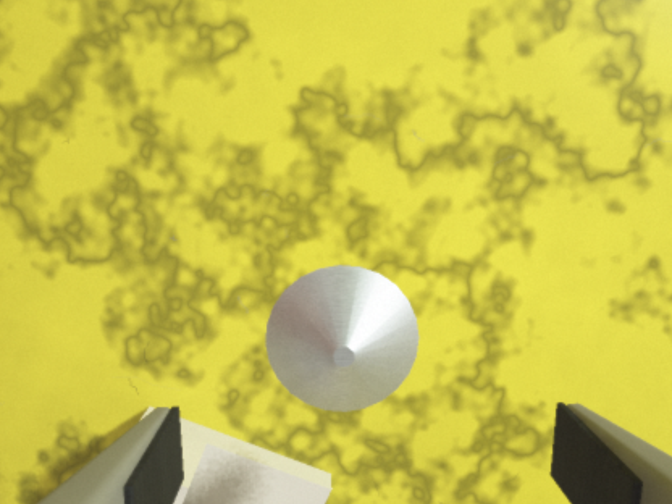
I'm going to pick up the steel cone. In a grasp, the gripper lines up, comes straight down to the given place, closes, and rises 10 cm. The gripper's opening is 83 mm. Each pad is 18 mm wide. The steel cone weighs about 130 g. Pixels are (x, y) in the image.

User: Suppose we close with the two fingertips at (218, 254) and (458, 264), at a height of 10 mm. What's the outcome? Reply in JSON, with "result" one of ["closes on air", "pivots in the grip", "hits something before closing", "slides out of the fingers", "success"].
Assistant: {"result": "closes on air"}
